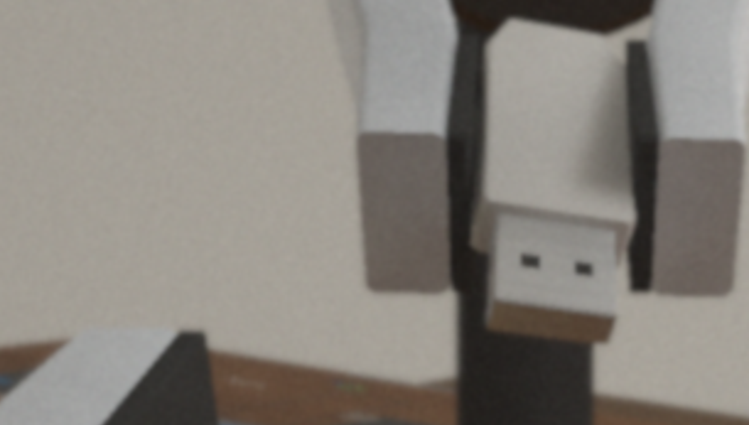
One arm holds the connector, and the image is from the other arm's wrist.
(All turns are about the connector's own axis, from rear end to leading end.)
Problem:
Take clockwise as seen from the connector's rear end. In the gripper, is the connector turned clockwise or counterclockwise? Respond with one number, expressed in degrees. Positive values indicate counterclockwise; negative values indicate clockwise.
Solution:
11
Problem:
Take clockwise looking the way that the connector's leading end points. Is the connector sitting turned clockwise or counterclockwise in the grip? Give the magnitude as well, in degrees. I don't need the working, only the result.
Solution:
counterclockwise, 11°
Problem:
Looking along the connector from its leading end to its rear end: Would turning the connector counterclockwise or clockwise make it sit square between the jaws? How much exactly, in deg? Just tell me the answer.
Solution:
counterclockwise, 11°
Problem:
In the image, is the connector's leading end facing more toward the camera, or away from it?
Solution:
toward
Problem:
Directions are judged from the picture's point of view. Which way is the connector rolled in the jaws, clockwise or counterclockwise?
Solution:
clockwise
